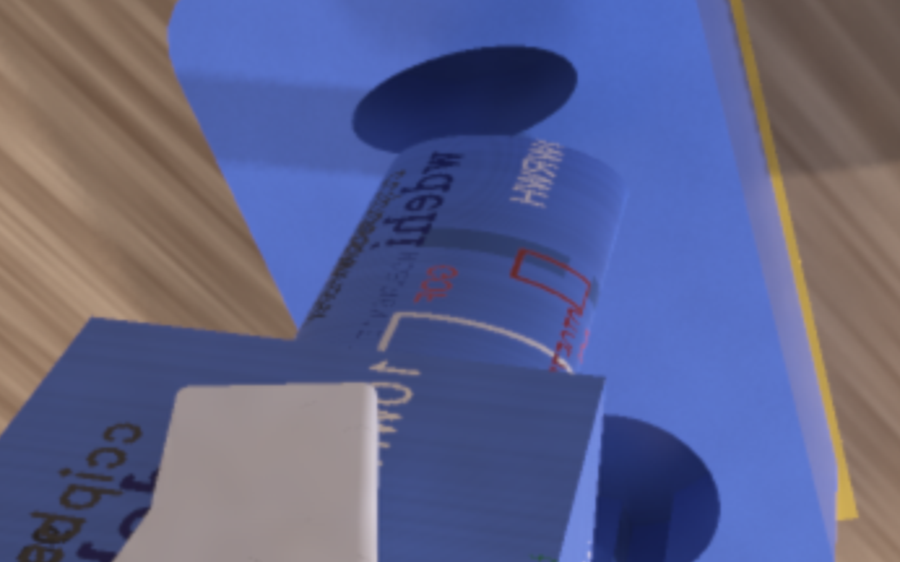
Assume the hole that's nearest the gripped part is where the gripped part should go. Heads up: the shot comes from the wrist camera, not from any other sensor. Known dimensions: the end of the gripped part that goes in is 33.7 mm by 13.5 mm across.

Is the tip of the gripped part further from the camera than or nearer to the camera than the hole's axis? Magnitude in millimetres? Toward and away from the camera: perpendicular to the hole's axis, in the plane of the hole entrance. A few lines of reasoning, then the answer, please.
Tip at x=509, y=178, hole at x=461, y=102
Gap along the axis ≈ 10.4 mm
Pushed straight in, it lands at x=521, y=143
Its miss has a component of 15.8 px further from the camera
Scale that way ≈ 6.42 px/mm
Offset = 15.8 / 6.42 = 2.5 mm
Answer: further, 2.5 mm

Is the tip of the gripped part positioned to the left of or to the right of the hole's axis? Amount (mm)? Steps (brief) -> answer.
Tip at x=509, y=178, hole at x=461, y=102
Gap along the axis ≈ 10.4 mm
Pushed straight in, it lands at x=521, y=143
Its miss has a component of 70.4 px to the right
Scale that way ≈ 6.99 px/mm
Offset = 70.4 / 6.99 = 10.1 mm
Answer: right, 10.1 mm

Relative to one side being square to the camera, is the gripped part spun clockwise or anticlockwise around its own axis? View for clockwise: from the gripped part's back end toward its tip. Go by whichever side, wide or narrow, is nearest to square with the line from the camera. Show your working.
Across its tip, its midline runs from x=403, y=168 to x=617, y=189
Square to the camera, that would run from x=409, y=134 to x=608, y=222
So it's rolled about 20° anticlockwise
Answer: anticlockwise

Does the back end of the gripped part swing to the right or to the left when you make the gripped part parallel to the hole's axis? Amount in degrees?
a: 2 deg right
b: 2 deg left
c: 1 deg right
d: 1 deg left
a

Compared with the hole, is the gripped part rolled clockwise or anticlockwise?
clockwise

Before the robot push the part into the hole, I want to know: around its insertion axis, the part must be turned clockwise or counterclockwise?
Counterclockwise

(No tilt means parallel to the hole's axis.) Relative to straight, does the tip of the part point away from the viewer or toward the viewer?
away

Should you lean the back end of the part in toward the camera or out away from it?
away
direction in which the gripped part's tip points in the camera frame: [0.22, -0.65, 0.73]
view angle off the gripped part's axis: 27 deg
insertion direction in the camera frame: [0.20, -0.69, 0.69]
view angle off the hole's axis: 28 deg
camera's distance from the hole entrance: 22.8 cm
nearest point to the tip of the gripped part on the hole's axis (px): x=447, y=136
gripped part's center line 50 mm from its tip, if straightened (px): x=438, y=389
